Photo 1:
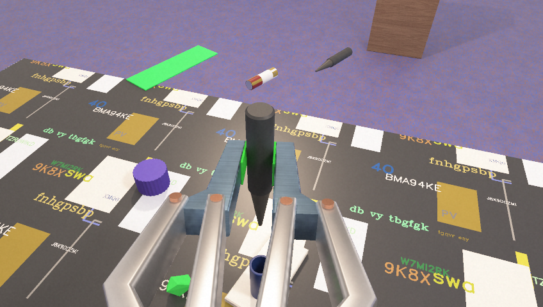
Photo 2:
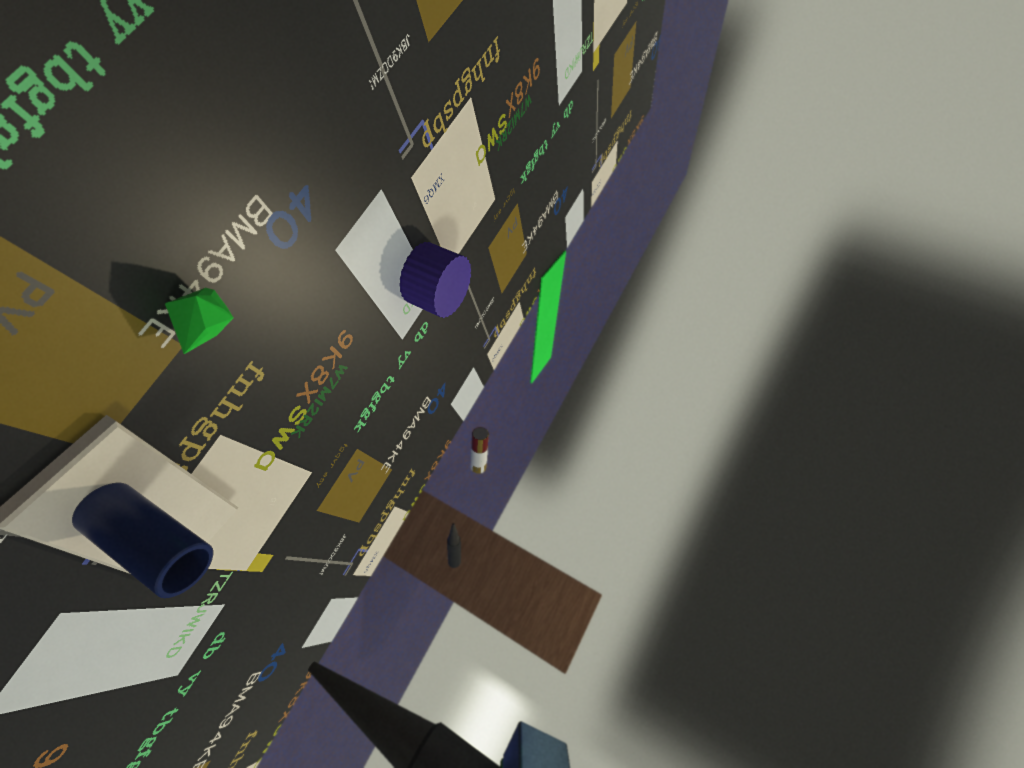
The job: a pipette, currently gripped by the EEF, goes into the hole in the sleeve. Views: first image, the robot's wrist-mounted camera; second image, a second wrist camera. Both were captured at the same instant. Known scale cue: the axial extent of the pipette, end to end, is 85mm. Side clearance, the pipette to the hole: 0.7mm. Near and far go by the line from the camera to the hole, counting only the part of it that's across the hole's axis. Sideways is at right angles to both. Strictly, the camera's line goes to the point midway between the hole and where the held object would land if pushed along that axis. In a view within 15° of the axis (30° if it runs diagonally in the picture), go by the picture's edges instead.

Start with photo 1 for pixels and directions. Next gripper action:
It's lined up and straight, so push it straight in.
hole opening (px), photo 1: (260, 264)
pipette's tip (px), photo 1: (260, 224)
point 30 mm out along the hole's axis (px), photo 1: (260, 239)
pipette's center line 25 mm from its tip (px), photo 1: (260, 197)
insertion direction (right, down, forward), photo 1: [-0.01, 0.74, 0.67]
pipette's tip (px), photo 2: (311, 666)
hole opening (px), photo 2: (186, 570)
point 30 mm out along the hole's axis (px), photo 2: (266, 632)
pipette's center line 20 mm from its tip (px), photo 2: (375, 715)
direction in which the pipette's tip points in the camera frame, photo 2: [-0.86, -0.41, 0.29]
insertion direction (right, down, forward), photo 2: [-0.86, -0.41, 0.29]
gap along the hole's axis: 45 mm
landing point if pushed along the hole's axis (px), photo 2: (187, 570)
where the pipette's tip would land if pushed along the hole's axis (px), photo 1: (260, 264)
